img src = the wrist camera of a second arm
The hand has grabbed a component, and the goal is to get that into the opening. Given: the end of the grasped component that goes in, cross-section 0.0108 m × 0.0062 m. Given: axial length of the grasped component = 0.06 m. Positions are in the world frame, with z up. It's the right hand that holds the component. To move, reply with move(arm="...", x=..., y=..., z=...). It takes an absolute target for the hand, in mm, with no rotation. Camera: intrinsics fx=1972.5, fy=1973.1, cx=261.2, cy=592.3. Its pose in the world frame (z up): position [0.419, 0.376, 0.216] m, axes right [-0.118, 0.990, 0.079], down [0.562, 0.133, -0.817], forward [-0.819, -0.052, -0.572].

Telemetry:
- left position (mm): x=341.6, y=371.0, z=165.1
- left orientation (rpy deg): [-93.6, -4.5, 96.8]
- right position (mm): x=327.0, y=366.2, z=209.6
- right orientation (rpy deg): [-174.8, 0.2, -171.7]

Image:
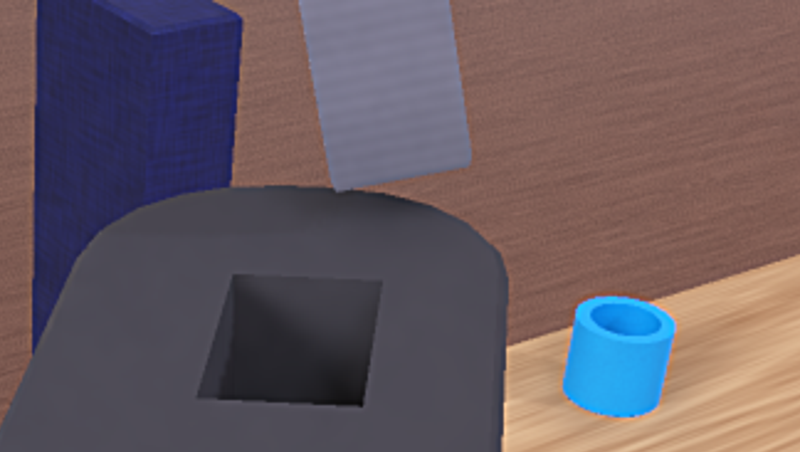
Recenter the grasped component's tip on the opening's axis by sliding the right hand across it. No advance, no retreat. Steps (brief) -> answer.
Now at x=327.0, y=366.2, z=209.6
Move by x=15.4, y=-3.0, z=-0.4
x: 327.0 + 15.4 = 342.4
y: 366.2 - 3.0 = 363.2
z: 209.6 - 0.4 = 209.2
Final answer: move(arm="right", x=342.4, y=363.2, z=209.2)
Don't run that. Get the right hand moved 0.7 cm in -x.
move(arm="right", x=320.0, y=366.2, z=209.6)
